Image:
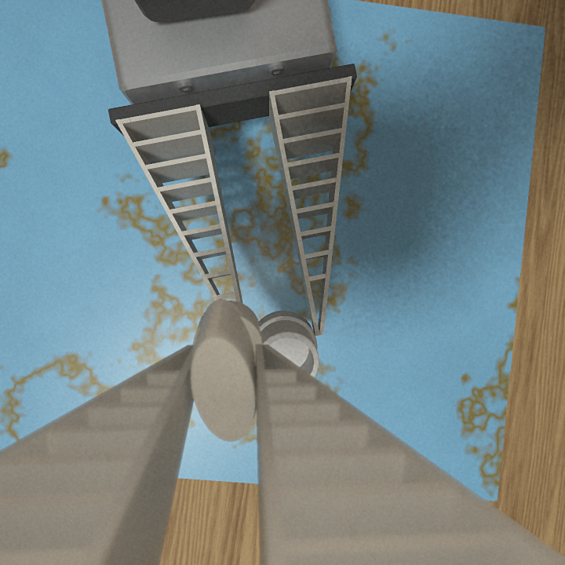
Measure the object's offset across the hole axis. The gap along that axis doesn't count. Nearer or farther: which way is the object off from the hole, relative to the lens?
Nearer

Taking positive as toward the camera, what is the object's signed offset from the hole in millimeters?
+20.6 mm

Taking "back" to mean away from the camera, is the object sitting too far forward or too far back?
too far forward

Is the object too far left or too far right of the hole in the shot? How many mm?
Left, 18.8 mm

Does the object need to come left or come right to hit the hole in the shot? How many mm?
Right, 18.8 mm

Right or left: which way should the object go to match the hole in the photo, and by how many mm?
Right, 18.8 mm
